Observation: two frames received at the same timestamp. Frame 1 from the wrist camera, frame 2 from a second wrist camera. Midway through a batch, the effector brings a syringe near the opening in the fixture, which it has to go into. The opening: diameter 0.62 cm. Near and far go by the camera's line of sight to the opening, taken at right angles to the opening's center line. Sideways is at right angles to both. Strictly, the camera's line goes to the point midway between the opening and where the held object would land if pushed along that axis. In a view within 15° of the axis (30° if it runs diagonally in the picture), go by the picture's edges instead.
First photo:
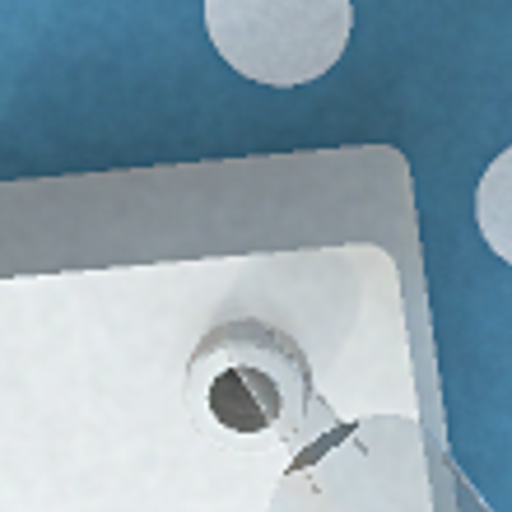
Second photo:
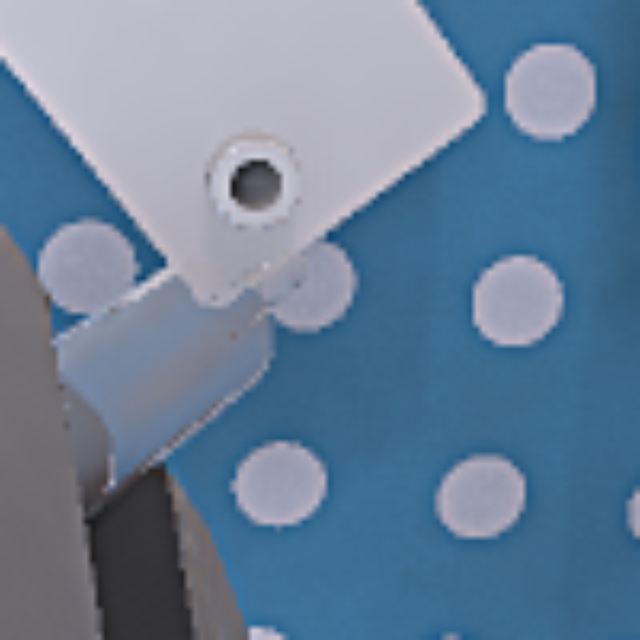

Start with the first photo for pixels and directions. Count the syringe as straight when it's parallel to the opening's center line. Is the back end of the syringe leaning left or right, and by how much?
Right, 32°
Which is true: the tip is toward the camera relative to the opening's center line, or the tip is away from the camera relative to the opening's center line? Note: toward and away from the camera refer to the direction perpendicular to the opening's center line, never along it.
toward
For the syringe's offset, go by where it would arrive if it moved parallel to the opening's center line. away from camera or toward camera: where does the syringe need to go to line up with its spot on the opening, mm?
away from camera, 8.5 mm
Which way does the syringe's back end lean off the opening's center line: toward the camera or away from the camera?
away
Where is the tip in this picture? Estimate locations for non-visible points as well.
(244, 338)
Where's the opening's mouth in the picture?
(244, 400)
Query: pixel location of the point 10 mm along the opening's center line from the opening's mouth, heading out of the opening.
(232, 453)
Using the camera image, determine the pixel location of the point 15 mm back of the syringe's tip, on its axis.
(324, 449)
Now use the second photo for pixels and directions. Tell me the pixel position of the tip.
(291, 267)
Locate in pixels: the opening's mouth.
(256, 185)
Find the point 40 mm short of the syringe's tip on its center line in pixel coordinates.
(113, 396)
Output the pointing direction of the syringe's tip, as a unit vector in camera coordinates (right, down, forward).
[0.53, -0.37, 0.76]
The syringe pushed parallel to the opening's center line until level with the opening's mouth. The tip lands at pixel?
(283, 251)
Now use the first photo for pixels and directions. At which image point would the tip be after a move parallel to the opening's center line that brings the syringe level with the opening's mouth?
(252, 306)
